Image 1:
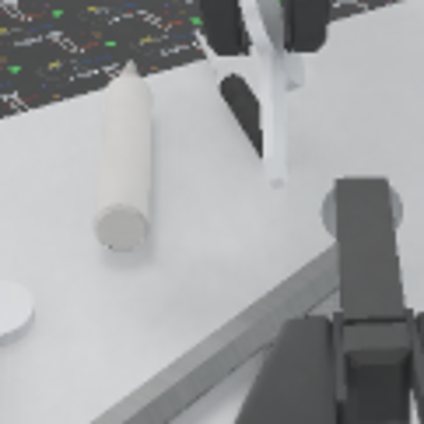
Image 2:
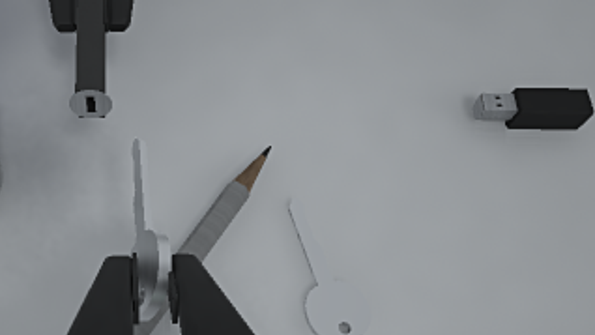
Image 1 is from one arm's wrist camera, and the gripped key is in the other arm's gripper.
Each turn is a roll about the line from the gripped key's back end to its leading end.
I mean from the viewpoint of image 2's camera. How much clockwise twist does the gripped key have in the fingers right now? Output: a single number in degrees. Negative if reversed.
23
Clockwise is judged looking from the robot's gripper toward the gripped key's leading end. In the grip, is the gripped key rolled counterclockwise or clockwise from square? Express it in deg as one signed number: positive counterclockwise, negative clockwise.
-23
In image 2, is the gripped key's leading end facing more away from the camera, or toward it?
Away
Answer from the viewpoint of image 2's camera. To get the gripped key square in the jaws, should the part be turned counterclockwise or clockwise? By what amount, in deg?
23 degrees counterclockwise
